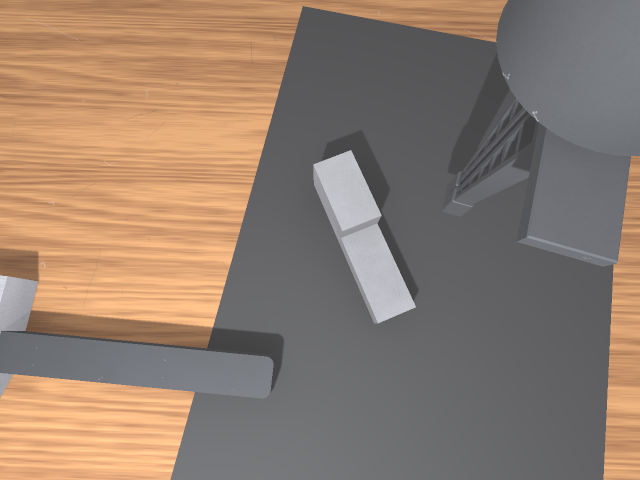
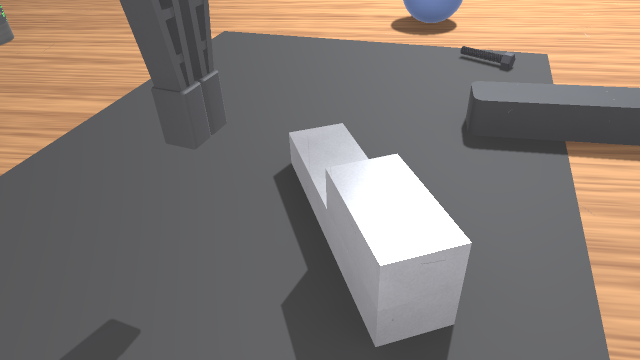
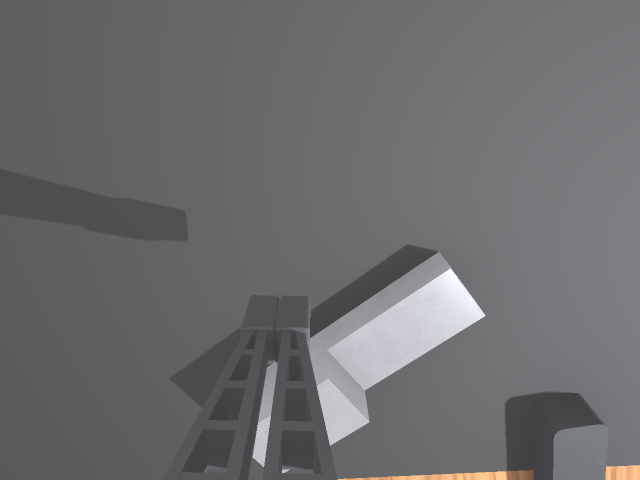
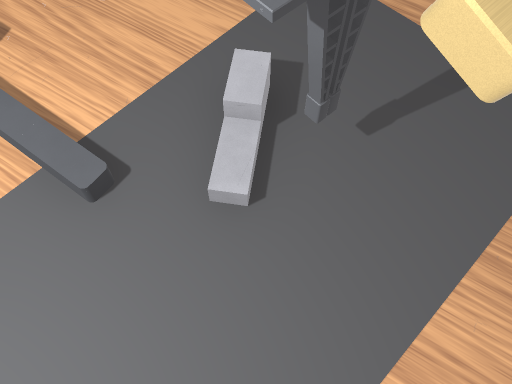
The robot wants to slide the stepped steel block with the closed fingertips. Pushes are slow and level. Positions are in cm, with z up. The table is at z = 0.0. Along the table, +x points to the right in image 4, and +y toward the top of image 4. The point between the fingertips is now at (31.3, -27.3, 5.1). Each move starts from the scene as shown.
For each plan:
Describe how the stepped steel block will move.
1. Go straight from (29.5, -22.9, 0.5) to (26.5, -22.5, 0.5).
It slides, and turns counterclockwise by about 20° (seen from above).
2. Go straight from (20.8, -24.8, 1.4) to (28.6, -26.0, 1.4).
It slides, and turns counterclockwise by about 50° (seen from above).
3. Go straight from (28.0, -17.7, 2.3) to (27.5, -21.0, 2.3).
It slides along with almost no turn.
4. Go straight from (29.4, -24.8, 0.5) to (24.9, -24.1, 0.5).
It slides, and turns counterclockwise by about 30° (seen from above).
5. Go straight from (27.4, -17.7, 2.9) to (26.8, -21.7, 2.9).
It slides along with almost no turn.
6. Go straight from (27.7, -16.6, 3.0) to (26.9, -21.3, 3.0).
It slides along with almost no turn.
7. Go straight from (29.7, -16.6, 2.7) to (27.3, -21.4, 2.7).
It slides along with almost no turn.
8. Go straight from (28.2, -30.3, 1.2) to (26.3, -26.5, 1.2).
It slides, and turns clockwise by about 25° (seen from above).
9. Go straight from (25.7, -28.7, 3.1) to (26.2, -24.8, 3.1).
It slides along with almost no turn.
